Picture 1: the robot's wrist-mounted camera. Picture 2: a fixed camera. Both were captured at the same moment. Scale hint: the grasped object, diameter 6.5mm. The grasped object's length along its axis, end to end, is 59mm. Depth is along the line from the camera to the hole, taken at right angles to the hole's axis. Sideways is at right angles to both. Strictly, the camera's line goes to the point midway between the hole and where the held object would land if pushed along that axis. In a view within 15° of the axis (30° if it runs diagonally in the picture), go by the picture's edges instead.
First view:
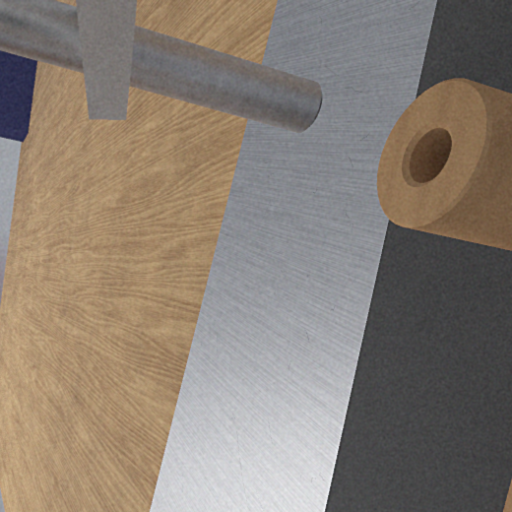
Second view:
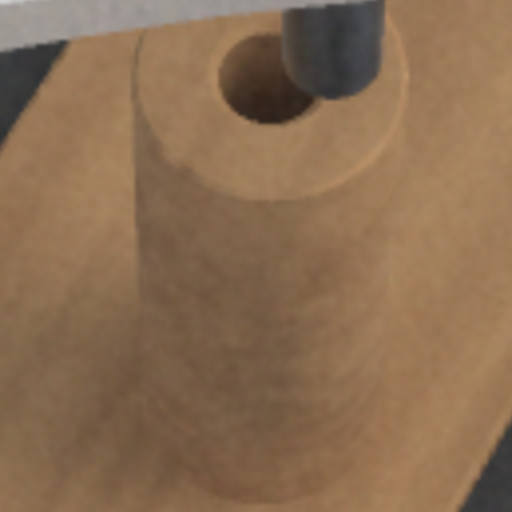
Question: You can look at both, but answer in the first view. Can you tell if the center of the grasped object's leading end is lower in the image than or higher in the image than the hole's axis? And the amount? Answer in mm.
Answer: Higher, 2 mm

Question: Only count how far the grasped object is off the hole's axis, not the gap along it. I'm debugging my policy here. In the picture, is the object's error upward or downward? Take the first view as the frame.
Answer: Upward

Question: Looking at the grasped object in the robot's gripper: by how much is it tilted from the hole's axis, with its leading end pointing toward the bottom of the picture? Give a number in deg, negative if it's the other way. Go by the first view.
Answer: 1

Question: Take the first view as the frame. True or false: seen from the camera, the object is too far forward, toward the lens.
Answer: False

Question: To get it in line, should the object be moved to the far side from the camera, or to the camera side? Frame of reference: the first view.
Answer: To the camera side, 7 mm.
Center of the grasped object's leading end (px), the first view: [309, 108]
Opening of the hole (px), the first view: [425, 154]
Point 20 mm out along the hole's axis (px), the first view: [292, 119]
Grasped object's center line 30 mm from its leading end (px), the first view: [91, 44]
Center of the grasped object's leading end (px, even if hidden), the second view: [332, 58]
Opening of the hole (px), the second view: [269, 73]
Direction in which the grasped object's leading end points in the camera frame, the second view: [0.02, 0.46, 0.89]
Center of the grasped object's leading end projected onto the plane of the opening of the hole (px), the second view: [327, 161]
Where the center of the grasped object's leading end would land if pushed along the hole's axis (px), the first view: [396, 132]

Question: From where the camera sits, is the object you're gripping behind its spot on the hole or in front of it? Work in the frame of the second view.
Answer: In front

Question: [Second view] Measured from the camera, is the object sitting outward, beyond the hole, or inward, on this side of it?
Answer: Inward
